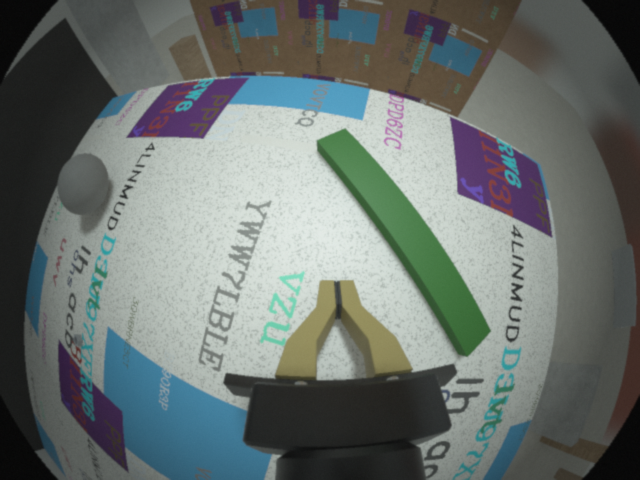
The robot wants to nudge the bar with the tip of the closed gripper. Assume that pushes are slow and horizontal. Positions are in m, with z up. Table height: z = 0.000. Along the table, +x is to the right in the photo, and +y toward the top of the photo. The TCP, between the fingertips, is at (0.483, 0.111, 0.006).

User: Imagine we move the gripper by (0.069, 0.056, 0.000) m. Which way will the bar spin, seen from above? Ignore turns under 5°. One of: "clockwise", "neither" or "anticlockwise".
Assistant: clockwise

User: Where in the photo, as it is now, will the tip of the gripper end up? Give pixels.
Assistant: (426, 208)

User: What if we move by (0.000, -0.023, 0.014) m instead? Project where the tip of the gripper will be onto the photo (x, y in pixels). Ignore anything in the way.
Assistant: (337, 328)

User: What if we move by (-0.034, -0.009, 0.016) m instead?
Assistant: (276, 302)

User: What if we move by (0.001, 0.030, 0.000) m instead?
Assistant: (337, 241)
